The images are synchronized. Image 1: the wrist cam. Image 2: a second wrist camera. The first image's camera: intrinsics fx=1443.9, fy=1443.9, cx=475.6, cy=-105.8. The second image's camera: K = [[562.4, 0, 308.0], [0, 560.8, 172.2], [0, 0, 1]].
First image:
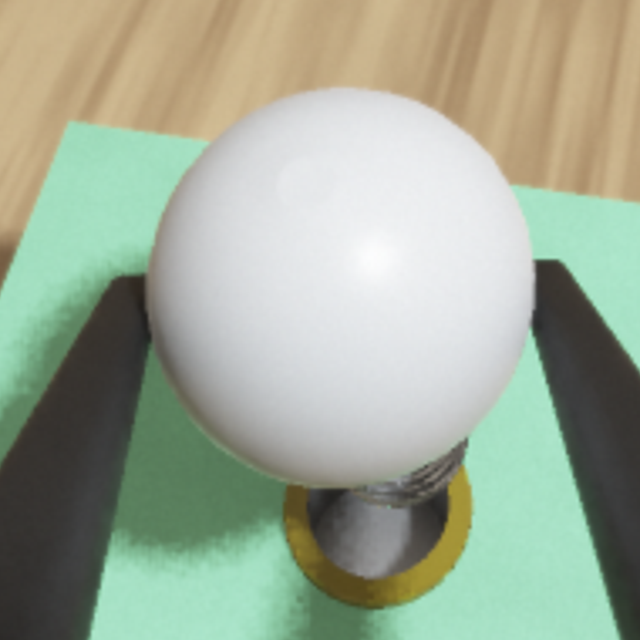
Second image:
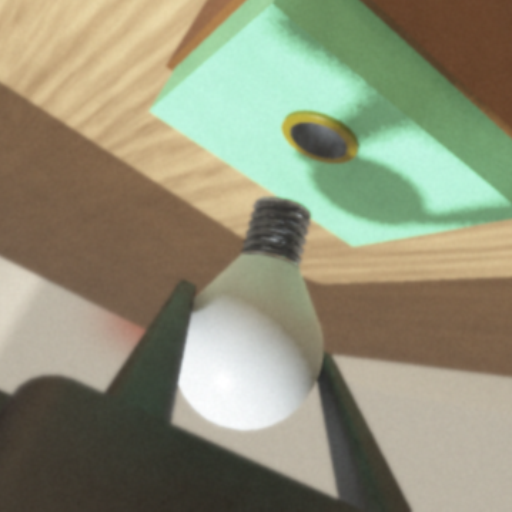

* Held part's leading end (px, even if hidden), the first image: (399, 437)
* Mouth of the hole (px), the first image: (378, 503)
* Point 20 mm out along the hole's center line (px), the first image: (378, 440)
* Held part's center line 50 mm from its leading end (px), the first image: (321, 222)
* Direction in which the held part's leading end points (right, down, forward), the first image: [0.10, 0.67, 0.74]
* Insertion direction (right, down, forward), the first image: [-0.05, 0.68, 0.73]
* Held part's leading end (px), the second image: (283, 208)
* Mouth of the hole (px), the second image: (318, 141)
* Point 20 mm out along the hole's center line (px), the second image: (295, 196)
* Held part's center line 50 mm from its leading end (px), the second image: (237, 395)
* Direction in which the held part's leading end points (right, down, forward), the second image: [0.20, -0.88, 0.43]
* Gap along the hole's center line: 26.2 mm
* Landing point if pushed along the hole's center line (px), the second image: (314, 134)
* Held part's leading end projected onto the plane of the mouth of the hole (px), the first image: (398, 520)

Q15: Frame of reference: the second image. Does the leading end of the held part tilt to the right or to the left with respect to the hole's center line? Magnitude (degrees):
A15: Left, 9°

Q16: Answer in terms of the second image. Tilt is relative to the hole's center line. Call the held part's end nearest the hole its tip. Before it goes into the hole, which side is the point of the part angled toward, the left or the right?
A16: It's angled toward the left.

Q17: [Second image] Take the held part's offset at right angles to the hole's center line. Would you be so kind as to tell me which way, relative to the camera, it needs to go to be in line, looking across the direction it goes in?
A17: Away from the camera

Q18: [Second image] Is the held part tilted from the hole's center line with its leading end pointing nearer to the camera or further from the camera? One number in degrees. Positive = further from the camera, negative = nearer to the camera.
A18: -2

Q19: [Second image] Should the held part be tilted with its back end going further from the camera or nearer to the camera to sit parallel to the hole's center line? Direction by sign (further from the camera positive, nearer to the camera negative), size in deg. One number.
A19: -2

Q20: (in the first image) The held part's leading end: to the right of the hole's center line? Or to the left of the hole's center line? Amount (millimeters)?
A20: Right, 2.6 mm

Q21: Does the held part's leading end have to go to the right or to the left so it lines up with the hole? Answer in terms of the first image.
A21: Left

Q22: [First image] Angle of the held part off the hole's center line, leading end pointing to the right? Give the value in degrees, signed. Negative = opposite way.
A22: +9

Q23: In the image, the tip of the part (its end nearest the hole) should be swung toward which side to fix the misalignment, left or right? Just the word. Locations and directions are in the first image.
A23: left
